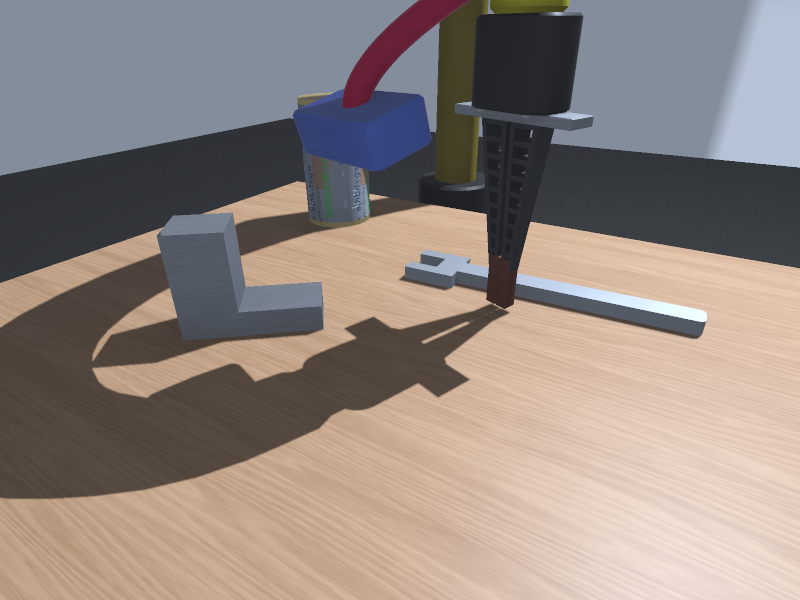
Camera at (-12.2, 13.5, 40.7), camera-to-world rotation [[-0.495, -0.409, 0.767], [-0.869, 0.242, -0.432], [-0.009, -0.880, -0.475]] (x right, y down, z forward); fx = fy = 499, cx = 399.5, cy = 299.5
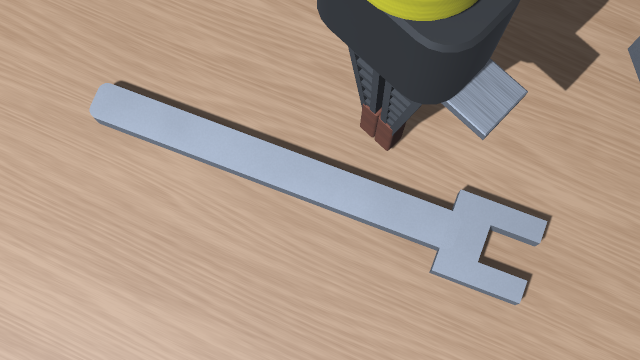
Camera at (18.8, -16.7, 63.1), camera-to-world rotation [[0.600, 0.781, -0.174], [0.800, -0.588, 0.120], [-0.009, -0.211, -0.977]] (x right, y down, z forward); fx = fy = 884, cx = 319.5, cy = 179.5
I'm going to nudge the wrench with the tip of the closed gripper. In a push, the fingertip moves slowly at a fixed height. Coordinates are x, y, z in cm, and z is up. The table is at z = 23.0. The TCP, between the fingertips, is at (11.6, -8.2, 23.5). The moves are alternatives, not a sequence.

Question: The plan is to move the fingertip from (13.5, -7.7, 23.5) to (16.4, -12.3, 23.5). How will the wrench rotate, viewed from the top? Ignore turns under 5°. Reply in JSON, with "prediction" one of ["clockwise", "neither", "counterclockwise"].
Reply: {"prediction": "clockwise"}

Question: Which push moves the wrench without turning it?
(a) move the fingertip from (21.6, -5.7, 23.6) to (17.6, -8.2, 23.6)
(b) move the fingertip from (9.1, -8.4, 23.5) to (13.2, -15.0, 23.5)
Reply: (a)

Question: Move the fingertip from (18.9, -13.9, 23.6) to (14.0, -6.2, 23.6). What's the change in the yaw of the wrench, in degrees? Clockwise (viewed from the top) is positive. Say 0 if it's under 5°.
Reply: -26

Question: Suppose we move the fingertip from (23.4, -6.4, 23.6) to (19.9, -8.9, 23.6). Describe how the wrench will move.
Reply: It slides along with almost no turn.

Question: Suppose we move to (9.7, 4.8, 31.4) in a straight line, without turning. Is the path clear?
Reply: Yes

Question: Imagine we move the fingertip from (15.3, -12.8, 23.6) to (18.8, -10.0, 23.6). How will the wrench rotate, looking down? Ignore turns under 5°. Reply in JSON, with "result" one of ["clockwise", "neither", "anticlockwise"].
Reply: {"result": "neither"}

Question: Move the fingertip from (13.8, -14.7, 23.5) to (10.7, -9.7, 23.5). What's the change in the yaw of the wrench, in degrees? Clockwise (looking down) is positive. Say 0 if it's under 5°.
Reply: 23

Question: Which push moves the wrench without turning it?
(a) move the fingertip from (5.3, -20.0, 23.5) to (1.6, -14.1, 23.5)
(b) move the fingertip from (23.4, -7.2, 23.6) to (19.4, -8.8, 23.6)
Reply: (b)
